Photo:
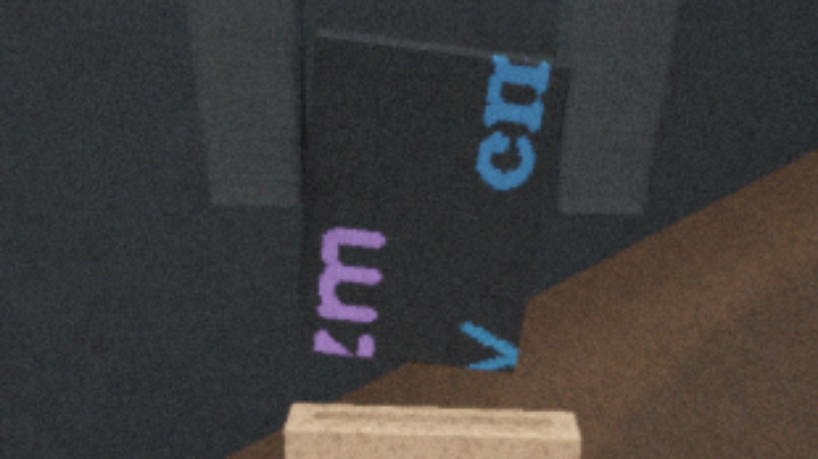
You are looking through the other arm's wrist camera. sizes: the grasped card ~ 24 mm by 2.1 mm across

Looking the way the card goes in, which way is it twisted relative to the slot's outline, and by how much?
Counterclockwise, 2°
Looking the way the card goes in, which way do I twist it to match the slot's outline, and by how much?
Clockwise, 2°
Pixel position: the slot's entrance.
(433, 418)
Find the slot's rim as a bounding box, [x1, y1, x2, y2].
[313, 411, 553, 426]
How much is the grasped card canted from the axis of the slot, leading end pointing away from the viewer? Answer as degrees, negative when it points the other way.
+11
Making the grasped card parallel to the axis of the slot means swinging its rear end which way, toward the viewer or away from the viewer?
Away
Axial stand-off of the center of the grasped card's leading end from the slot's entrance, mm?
3 mm
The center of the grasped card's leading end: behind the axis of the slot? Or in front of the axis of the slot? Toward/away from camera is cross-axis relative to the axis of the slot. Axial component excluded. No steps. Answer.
Behind
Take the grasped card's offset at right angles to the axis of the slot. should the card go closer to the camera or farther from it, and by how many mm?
closer to the camera, 11 mm
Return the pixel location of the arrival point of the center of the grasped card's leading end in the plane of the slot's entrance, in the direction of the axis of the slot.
(403, 387)
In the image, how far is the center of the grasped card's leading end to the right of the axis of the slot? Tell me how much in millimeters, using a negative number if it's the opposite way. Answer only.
-3
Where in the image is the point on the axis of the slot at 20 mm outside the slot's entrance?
(439, 217)
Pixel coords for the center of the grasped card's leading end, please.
(404, 357)
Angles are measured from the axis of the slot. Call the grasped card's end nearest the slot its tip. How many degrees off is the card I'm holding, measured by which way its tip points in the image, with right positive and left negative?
-6°
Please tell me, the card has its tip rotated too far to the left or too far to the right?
Too far to the left.
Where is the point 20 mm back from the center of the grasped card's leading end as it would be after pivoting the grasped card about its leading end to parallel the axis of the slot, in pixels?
(408, 162)
